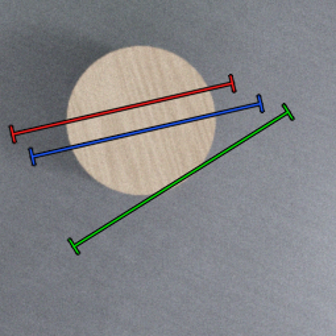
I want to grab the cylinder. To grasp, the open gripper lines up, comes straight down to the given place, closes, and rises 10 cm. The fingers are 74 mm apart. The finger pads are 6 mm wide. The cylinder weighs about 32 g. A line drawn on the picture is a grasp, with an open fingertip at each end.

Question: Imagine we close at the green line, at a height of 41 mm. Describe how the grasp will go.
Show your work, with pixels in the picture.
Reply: Open fingertips: (73, 246) and (288, 112)
Way in: clear.
Between the pads: nothing. They close 7 mm short of it.
Answer: The fingers miss it, and close on air.
